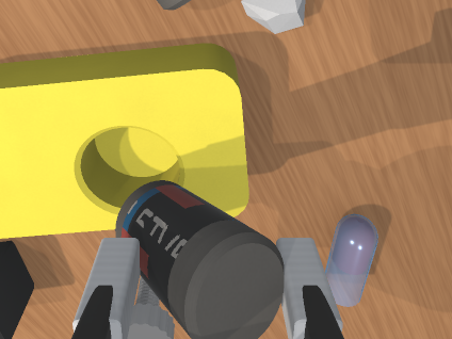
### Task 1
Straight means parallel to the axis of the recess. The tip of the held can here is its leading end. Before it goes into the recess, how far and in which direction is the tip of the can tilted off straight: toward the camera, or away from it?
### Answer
27.5° away from the camera
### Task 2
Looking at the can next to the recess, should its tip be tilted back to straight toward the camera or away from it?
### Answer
Its tip should be tilted back toward the camera.
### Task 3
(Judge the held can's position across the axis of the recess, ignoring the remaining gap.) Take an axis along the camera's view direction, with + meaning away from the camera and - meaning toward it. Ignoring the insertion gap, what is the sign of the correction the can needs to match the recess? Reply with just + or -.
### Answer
-
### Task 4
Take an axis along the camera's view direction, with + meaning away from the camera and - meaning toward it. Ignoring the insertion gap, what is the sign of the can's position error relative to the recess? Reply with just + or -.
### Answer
+
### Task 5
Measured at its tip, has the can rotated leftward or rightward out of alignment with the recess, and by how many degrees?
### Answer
Leftward, 24.5°
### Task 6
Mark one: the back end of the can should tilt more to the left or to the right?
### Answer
left
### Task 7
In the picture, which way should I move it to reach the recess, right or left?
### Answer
left
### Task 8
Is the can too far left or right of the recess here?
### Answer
right
